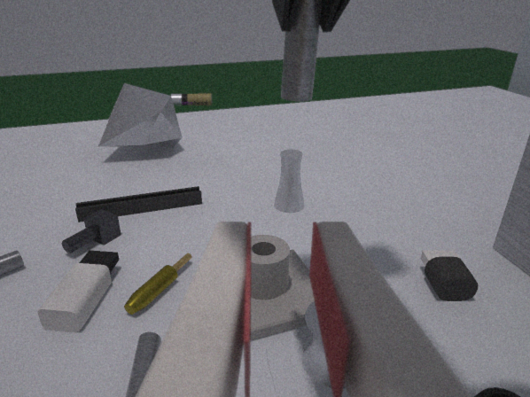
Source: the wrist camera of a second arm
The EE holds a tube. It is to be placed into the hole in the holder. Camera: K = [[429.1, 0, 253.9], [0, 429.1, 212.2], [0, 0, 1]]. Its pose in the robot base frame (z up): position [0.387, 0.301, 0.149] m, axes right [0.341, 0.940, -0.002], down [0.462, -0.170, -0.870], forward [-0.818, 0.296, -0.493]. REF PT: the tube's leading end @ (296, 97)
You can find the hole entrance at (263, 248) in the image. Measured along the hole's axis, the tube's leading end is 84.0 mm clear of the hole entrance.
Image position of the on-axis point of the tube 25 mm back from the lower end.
(303, 12)
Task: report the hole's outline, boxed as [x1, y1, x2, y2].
[251, 241, 275, 255]
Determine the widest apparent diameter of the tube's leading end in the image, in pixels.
31 px
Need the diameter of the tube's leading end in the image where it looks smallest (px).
8 px
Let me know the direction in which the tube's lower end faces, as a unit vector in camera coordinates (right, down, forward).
[-0.04, 0.87, 0.48]
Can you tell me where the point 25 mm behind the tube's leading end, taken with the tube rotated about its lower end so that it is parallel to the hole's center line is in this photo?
(300, 12)
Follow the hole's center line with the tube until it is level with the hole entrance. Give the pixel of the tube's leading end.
(287, 298)
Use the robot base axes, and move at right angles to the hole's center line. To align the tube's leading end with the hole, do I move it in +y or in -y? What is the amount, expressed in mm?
+y, 4 mm
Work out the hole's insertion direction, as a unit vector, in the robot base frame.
[0.00, 0.00, -1.00]
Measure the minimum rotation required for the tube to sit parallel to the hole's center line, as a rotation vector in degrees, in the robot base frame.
[2, 0, 0]
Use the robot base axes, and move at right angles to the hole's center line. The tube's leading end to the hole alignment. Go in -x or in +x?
-x
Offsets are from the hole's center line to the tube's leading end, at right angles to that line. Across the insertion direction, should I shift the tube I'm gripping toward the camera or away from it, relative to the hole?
I should shift it away from the camera.
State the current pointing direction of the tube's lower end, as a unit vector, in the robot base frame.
[-0.01, -0.04, -1.00]
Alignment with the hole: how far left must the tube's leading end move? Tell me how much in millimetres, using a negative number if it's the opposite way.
11
